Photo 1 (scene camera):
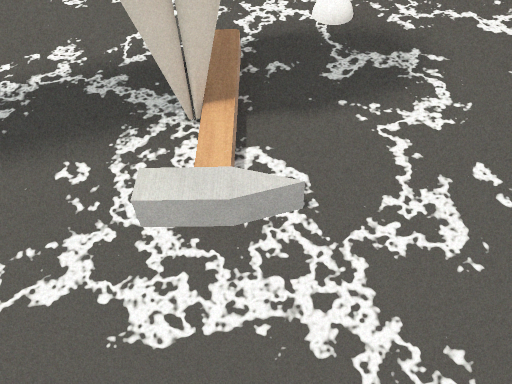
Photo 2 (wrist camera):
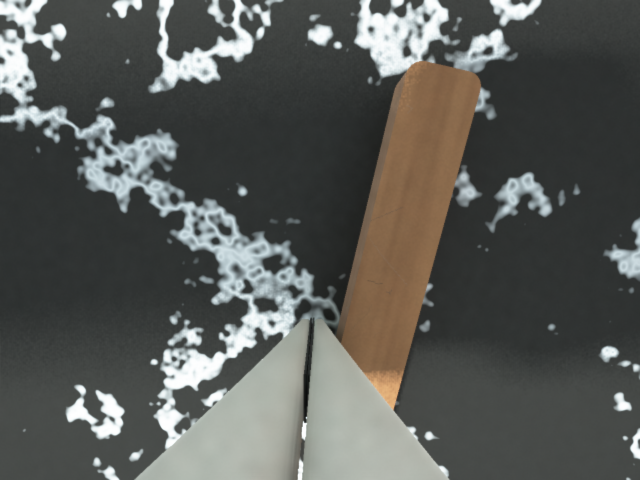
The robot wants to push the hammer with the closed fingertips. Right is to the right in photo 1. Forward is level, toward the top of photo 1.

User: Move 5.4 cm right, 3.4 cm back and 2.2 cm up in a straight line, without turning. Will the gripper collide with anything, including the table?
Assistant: Yes
